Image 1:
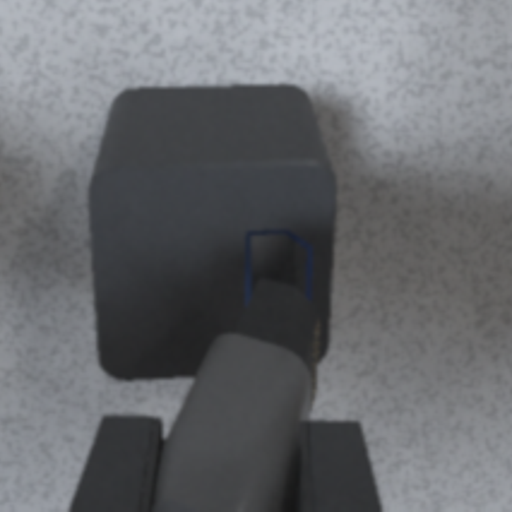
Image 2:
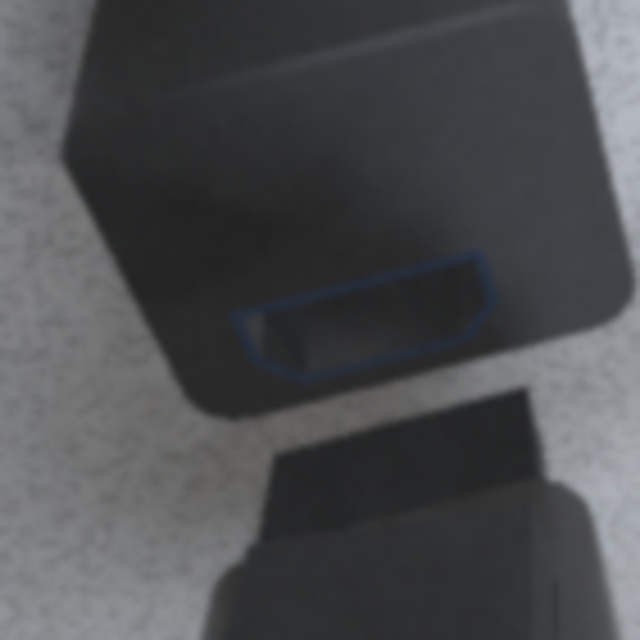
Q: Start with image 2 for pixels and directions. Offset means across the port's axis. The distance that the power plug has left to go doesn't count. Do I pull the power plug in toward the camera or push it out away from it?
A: Push it out away from the camera, 0.8 mm.
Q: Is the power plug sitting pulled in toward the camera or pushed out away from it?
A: Pulled in toward the camera, 0.8 mm.
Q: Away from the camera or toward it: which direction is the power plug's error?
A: Toward the camera.
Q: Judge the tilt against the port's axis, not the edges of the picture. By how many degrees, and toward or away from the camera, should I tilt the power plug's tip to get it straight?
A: 23.1 degrees, toward the camera.
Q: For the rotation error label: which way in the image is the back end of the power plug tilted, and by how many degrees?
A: Left, 3.9°
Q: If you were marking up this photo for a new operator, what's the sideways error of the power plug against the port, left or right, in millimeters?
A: Right, 3.0 mm
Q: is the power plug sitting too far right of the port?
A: yes
